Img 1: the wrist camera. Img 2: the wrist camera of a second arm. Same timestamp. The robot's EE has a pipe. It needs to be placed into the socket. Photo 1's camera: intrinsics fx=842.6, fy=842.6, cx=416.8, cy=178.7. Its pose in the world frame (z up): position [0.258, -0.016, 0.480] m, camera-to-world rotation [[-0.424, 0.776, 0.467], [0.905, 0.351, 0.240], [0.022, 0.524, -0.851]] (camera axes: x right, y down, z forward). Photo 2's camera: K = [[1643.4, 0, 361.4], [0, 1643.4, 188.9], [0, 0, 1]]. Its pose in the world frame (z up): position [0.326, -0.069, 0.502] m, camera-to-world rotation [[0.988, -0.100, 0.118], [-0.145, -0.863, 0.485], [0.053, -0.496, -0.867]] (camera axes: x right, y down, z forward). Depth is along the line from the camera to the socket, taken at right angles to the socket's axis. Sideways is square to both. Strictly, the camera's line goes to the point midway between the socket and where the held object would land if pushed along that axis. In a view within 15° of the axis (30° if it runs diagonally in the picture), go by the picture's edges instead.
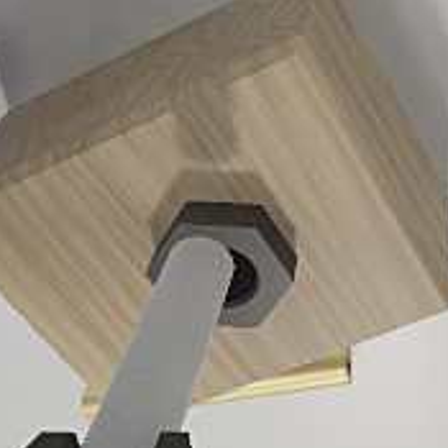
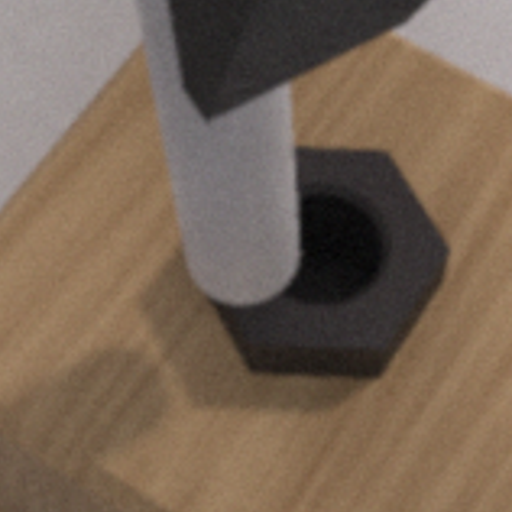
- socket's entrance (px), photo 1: [219, 278]
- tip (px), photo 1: [201, 264]
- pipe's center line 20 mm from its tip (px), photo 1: [161, 364]
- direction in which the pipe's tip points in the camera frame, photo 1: [-0.01, -0.47, 0.88]
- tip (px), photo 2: [242, 252]
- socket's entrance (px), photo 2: [321, 243]
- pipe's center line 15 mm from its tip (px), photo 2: [231, 160]
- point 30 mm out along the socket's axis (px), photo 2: [336, 29]
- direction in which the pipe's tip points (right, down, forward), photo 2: [-0.01, 0.45, 0.89]
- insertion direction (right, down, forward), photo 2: [-0.05, 0.50, 0.87]
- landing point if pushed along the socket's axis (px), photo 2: [243, 291]
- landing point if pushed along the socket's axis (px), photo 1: [210, 235]
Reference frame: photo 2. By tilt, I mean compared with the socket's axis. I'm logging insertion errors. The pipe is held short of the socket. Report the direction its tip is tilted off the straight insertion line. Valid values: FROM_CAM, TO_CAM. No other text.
FROM_CAM
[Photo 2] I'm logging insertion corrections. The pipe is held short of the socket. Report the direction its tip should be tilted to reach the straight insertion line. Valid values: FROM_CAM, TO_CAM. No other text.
TO_CAM
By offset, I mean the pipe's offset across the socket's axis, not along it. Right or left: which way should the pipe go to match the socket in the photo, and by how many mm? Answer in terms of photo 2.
Right, 6 mm
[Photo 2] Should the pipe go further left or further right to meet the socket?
right
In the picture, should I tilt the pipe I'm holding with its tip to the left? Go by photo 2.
Yes
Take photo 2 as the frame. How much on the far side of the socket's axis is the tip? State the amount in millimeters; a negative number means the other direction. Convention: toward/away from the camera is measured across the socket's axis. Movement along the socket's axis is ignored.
-4
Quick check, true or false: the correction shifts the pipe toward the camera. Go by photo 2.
False
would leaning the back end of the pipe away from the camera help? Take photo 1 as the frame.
yes
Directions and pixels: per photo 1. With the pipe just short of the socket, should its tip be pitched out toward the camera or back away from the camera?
Out toward the camera
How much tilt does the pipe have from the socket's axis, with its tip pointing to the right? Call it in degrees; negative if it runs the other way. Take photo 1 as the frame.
+2
